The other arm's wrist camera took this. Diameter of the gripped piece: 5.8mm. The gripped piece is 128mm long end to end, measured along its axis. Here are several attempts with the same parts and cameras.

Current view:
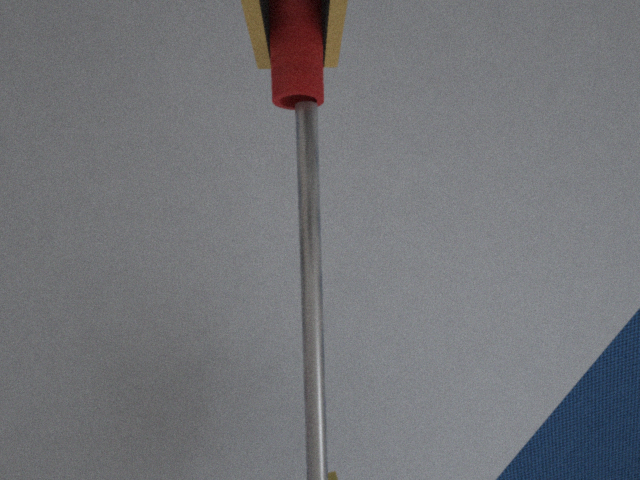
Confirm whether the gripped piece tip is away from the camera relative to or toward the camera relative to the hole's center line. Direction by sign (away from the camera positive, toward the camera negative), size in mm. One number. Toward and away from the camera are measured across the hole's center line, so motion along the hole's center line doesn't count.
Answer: +2
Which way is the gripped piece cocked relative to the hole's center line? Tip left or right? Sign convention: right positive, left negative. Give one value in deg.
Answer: 0
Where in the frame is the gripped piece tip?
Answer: (306, 105)
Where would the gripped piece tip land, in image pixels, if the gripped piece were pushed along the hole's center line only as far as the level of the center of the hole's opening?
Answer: (306, 104)
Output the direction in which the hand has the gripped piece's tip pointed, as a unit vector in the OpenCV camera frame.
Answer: [-0.03, -1.00, -0.06]
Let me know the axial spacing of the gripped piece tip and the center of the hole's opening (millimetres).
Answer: 0 mm

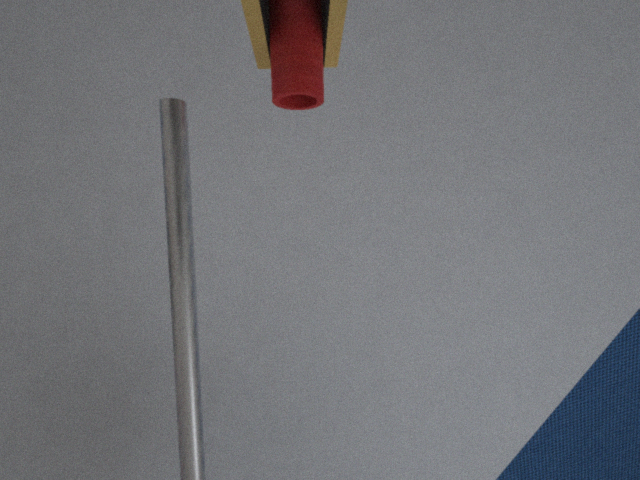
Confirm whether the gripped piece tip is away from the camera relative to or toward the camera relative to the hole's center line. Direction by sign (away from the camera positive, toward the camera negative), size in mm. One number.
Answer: -1
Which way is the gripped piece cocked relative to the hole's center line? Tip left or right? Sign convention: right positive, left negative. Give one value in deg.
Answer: 0
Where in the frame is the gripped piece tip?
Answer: (173, 102)
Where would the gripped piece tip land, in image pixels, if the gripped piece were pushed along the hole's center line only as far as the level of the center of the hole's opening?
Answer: (172, 94)
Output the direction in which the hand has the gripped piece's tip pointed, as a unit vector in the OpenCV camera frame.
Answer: [-0.03, -1.00, -0.06]
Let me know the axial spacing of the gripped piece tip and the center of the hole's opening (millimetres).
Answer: 2 mm

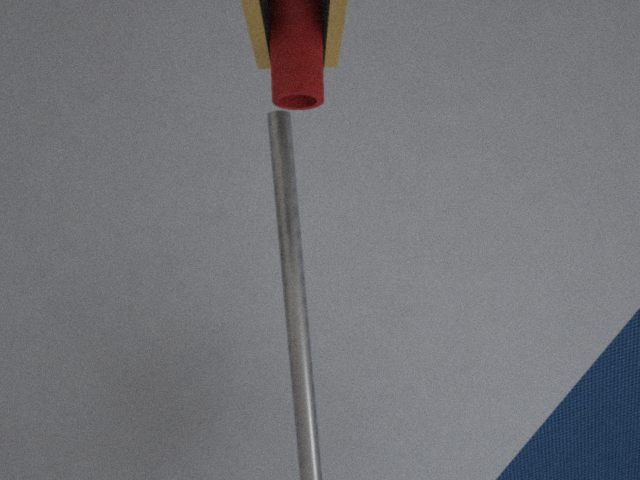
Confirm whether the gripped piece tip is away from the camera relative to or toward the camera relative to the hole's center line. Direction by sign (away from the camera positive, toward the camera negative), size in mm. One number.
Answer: -1
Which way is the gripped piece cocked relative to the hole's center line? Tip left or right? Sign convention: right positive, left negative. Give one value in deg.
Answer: -3
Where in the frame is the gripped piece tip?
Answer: (278, 114)
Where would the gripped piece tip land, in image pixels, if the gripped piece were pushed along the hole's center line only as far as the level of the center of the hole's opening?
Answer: (278, 100)
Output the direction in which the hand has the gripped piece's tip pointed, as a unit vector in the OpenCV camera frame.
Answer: [-0.08, -0.99, -0.06]
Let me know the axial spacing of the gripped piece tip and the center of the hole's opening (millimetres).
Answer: 3 mm

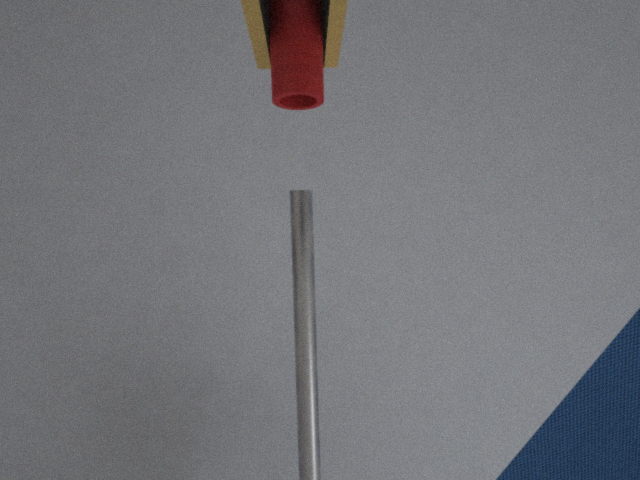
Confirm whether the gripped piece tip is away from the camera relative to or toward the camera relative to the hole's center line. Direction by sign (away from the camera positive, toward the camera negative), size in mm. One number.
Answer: 0
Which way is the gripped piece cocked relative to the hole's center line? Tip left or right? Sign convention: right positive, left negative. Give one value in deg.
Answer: 0
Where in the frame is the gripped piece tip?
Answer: (301, 190)
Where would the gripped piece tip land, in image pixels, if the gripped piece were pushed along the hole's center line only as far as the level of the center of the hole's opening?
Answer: (298, 101)
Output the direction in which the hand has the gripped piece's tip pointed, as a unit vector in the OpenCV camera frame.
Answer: [-0.03, -1.00, -0.06]
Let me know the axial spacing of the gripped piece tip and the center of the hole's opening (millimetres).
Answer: 22 mm

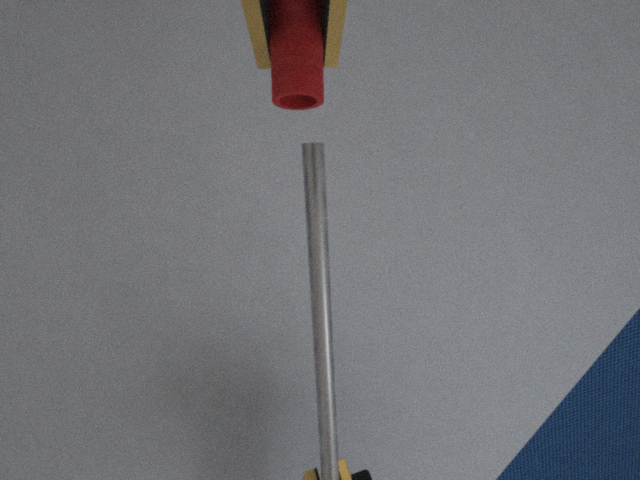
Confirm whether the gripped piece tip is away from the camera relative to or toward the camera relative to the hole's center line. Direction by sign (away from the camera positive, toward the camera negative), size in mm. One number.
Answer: +1
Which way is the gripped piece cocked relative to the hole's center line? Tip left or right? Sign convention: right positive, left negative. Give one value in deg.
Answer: -2
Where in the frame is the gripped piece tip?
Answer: (312, 143)
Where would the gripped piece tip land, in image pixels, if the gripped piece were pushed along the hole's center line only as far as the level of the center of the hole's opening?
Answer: (311, 103)
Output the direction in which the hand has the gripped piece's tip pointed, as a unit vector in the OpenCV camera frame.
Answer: [-0.05, -0.97, -0.22]
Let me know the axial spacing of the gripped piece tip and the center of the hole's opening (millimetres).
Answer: 10 mm

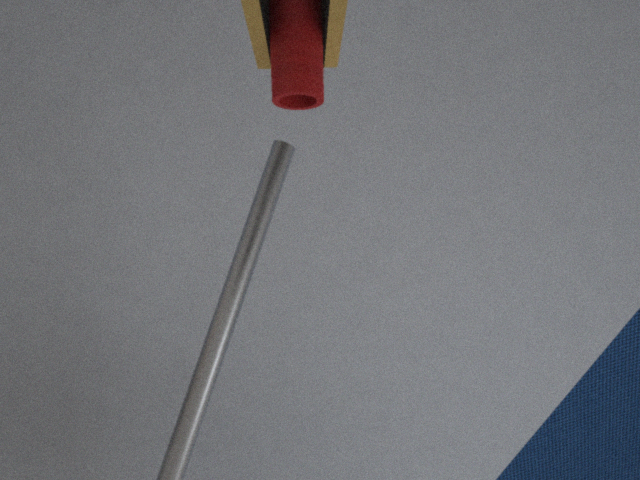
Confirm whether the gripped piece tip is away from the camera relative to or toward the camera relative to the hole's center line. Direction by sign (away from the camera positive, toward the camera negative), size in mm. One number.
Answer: +1
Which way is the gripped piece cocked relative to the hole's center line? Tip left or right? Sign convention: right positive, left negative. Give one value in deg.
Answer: +20
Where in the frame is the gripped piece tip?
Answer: (284, 145)
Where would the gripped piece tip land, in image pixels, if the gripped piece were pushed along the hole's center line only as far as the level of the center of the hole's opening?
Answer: (283, 102)
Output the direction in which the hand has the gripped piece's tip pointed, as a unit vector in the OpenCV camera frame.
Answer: [0.31, -0.95, 0.08]
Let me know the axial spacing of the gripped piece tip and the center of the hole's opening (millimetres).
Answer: 11 mm

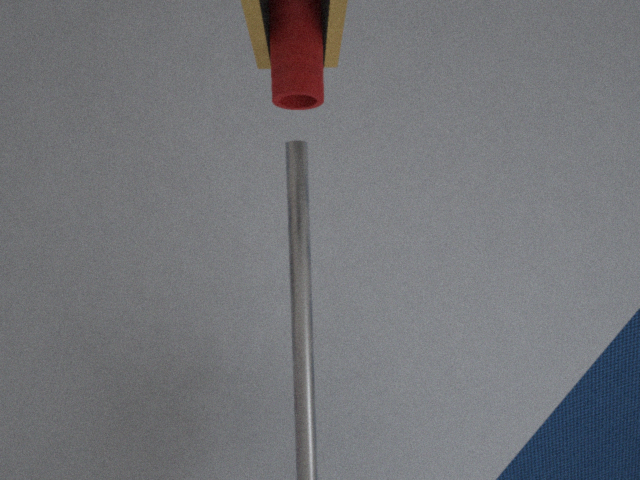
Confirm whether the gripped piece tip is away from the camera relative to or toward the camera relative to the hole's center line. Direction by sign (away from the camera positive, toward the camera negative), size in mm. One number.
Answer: +3
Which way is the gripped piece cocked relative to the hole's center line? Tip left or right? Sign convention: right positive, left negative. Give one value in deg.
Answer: 0
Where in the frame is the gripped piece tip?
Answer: (296, 143)
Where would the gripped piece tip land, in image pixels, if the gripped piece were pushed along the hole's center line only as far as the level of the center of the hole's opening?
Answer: (295, 106)
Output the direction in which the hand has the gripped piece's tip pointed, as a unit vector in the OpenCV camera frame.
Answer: [-0.03, -1.00, -0.06]
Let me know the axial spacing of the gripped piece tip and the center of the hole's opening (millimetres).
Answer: 9 mm

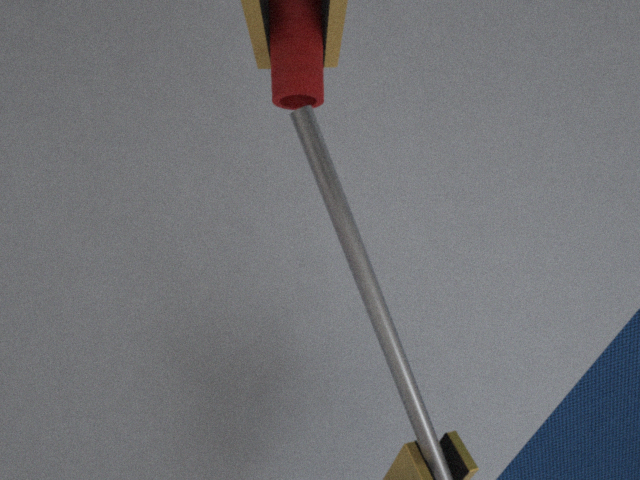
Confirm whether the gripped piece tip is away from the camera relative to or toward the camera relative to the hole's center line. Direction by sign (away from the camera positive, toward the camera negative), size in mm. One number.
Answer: -2
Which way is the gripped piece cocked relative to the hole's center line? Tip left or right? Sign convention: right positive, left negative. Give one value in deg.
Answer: -20
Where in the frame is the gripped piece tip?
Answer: (300, 110)
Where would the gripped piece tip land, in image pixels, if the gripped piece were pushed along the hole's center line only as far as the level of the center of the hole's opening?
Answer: (300, 98)
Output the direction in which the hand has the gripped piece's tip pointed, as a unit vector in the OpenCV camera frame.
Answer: [-0.37, -0.91, -0.18]
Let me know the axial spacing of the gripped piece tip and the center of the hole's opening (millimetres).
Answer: 3 mm
